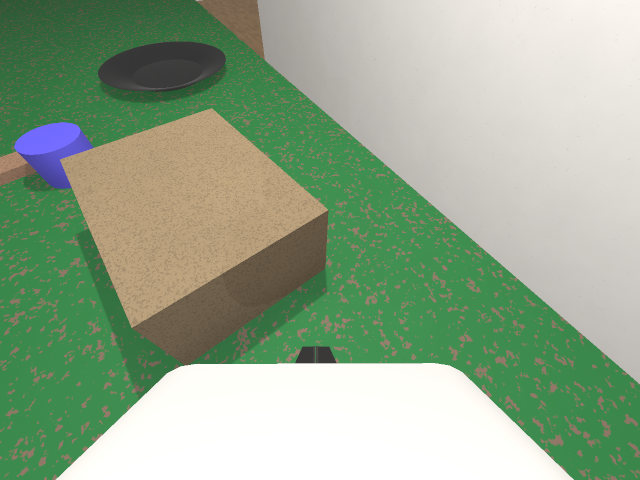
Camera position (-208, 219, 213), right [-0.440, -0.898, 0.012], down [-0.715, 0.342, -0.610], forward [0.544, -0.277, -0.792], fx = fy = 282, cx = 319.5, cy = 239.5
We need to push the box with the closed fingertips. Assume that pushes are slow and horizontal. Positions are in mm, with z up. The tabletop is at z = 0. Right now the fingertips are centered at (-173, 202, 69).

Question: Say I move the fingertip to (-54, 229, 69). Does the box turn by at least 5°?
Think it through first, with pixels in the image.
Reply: The push goes from (315, 356) to (207, 213).
In the image, it goes mostly up.
The center of mass is at (200, 217). Projected to the push's height, it's at (187, 188).
The push's line passes through the center of mass.
Pushing up, through the center of mass, slides it with almost no turn.
Answer: No.
